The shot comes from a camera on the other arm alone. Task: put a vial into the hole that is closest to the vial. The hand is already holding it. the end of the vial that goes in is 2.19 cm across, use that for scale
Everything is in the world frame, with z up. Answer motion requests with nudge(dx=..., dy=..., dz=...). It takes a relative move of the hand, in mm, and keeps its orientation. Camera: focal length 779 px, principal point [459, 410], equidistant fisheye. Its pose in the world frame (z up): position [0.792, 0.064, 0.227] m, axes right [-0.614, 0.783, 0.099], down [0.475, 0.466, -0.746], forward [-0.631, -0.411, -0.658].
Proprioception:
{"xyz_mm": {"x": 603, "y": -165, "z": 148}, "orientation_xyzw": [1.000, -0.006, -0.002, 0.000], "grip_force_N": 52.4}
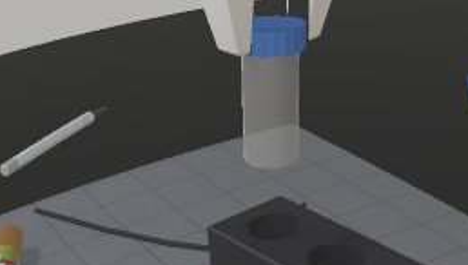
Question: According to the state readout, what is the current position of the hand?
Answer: {"x": 603, "y": -165, "z": 148}
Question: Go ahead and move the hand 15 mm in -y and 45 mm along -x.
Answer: nudge(dx=-45, dy=-15, dz=0)
